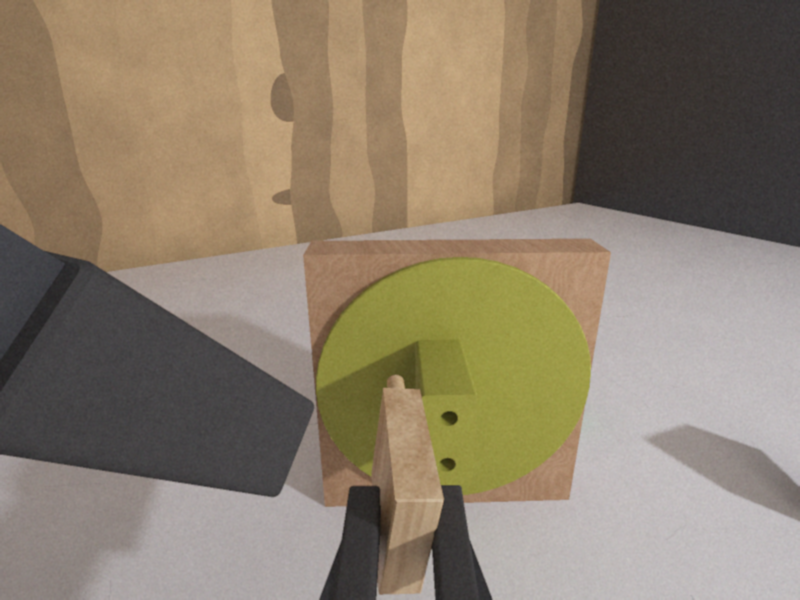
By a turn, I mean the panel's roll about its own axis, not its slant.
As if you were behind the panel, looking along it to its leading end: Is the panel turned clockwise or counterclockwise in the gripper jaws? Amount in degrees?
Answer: 8° clockwise
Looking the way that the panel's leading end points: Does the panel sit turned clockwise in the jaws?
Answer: yes
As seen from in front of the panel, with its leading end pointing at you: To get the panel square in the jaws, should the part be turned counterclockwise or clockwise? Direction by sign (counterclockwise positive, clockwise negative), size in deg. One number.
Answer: -8
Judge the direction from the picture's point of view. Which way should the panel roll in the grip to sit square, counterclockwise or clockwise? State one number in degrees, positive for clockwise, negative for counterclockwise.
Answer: -8
